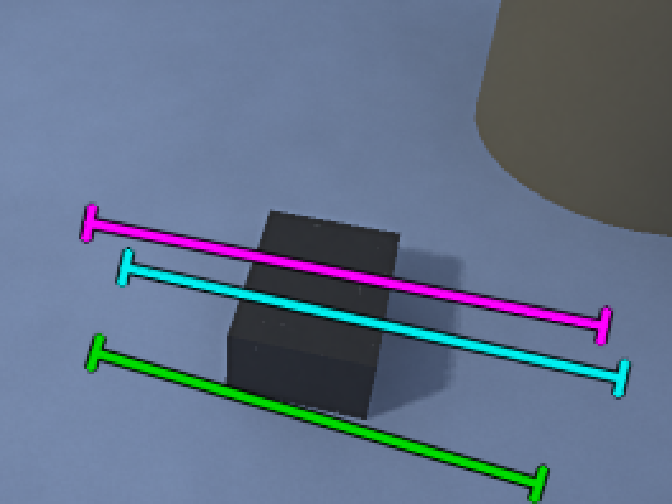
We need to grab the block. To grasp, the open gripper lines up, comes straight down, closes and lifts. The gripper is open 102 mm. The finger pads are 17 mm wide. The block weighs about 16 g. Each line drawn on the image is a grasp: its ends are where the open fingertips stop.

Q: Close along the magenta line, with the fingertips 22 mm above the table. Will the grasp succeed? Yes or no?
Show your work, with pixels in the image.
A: Open fingertips: [89, 223] and [603, 326]
Way in: clear.
Between the pads: nothing. They close 6 mm short of it.
Answer: No
